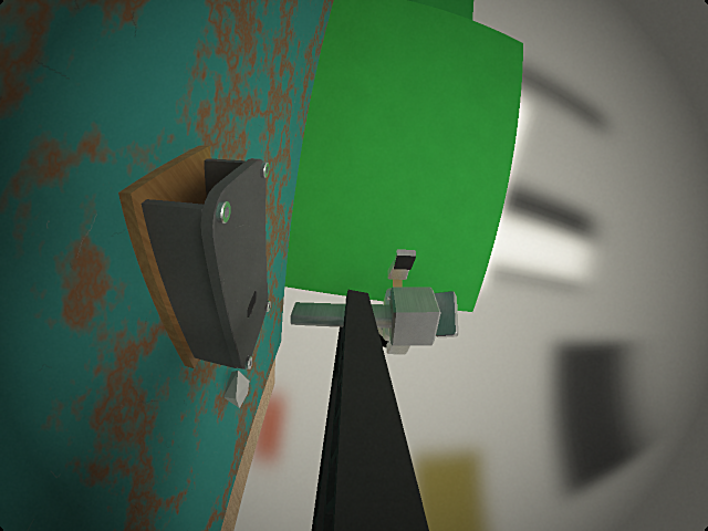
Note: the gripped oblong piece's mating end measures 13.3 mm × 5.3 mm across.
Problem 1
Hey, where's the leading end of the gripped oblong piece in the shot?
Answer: [293, 313]

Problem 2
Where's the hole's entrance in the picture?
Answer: [252, 304]

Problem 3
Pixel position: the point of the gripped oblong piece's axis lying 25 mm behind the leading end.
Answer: [349, 315]

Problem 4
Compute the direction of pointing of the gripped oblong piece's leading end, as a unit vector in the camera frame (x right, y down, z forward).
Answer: [-1.00, -0.02, 0.04]

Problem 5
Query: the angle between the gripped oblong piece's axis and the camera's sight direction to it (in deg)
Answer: 75.2

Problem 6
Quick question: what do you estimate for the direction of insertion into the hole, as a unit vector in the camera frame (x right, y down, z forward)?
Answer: [-0.99, -0.15, -0.08]

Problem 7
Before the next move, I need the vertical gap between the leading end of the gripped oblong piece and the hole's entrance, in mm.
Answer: 19

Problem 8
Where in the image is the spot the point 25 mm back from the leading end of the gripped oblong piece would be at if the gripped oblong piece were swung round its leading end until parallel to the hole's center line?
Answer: [348, 321]

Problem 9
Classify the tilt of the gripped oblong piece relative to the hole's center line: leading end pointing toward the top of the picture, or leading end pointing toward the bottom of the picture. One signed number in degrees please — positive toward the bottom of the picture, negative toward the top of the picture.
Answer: 6.2

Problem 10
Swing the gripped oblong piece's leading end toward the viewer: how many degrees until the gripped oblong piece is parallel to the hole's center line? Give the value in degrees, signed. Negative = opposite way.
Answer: 8.3

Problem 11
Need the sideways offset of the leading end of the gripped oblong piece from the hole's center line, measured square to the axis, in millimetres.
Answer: 1
